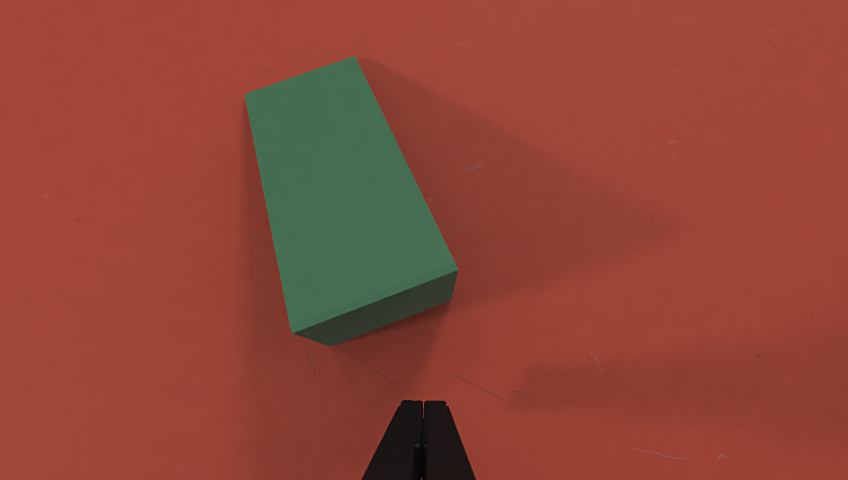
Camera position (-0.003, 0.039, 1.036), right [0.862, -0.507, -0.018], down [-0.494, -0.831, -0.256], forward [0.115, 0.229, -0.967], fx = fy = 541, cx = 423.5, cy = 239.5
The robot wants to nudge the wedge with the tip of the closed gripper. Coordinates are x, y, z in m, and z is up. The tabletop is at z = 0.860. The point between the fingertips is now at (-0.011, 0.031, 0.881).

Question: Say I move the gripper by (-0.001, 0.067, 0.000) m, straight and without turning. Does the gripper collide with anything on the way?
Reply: Yes.
